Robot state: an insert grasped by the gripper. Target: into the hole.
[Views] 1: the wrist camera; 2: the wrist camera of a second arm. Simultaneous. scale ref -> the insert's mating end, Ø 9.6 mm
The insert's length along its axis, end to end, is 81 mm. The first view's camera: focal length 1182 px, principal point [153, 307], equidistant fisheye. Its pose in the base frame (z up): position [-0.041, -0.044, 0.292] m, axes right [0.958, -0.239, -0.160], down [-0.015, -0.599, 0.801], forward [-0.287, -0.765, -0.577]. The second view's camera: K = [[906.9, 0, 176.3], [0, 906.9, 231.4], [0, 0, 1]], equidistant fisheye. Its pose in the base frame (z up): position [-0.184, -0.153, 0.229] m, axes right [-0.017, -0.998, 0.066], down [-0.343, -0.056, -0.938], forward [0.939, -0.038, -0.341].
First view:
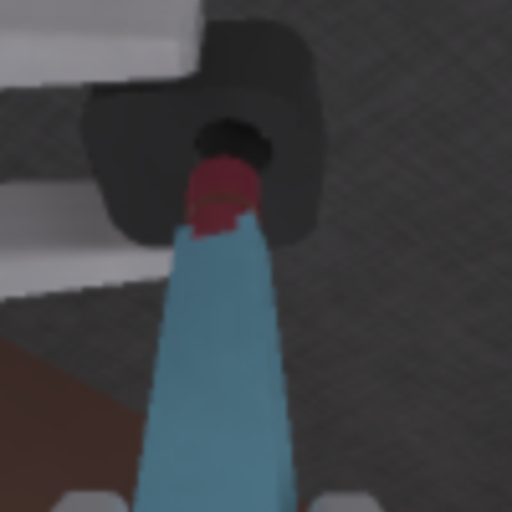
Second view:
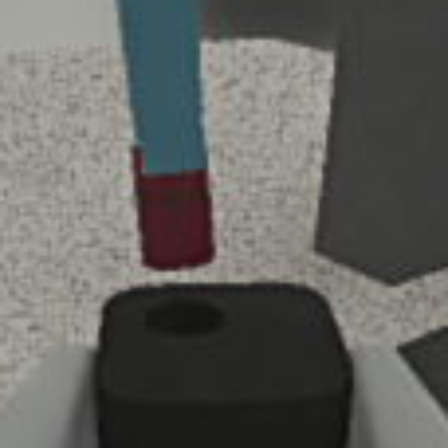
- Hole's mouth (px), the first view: [233, 150]
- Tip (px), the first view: [223, 183]
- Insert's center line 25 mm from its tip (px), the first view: [222, 312]
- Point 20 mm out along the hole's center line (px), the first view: [210, 253]
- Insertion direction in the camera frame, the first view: [0.19, -0.75, 0.63]
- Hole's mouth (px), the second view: [185, 315]
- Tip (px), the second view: [179, 261]
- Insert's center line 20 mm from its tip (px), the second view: [164, 105]
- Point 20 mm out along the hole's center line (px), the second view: [183, 168]
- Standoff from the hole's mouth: 7.6 mm
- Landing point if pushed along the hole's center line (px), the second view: [180, 315]
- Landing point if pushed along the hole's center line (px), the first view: [232, 146]
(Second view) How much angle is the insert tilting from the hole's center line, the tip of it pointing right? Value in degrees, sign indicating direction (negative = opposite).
+4
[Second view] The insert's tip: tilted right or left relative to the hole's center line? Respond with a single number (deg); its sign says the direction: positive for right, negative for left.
+4
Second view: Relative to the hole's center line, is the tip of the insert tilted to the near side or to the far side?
Near side
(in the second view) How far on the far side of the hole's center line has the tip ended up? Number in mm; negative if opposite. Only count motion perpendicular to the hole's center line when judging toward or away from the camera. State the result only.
0.0
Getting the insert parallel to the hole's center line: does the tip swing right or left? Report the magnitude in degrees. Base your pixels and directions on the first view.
7° right
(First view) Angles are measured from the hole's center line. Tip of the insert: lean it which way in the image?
Right
